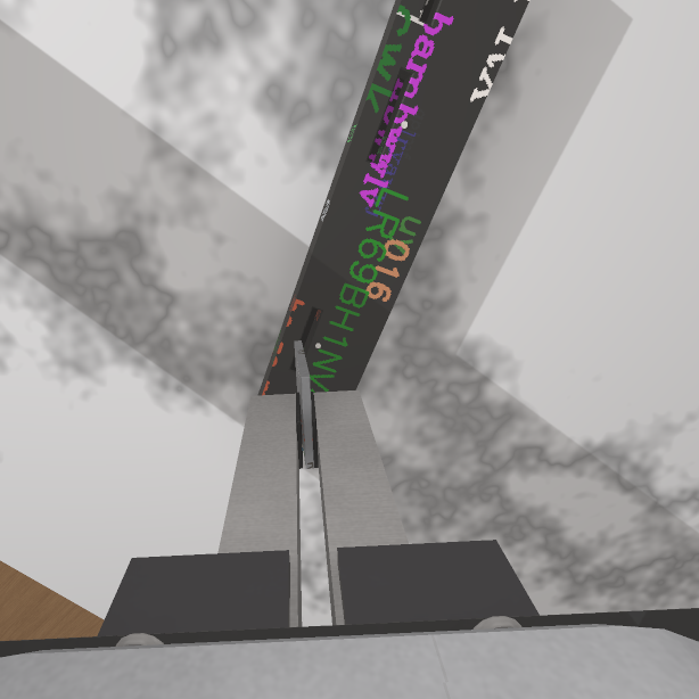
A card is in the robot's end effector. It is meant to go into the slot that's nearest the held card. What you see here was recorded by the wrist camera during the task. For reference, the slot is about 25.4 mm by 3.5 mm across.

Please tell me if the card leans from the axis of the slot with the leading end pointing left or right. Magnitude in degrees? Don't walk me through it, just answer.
Left, 3.6 deg
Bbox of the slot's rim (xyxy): [289, 307, 322, 372]
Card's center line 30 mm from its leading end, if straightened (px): (299, 429)
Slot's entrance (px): (305, 341)

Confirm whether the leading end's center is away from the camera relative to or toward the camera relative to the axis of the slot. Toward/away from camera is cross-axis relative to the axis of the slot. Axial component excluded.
Toward

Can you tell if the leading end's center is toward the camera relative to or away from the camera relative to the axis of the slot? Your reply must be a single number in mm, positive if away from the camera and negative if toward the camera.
-1.8
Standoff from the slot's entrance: 40.1 mm

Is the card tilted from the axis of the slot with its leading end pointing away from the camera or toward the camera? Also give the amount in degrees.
Away, 4.0 deg

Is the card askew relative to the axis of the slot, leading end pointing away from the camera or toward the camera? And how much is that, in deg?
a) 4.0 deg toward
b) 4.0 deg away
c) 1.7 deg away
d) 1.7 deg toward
b

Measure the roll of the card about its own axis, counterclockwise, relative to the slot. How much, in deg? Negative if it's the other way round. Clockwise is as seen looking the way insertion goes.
22.5

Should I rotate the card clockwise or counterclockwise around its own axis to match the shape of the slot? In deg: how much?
Clockwise, 22.5 deg
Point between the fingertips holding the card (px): (305, 413)
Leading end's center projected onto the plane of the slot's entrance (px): (300, 336)
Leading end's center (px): (300, 379)

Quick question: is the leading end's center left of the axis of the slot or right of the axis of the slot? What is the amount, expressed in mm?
Left, 1.8 mm

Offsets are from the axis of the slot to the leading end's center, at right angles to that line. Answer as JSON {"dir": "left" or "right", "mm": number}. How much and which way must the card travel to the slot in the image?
{"dir": "right", "mm": 1.8}
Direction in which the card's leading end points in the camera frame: [-0.06, -0.39, 0.92]
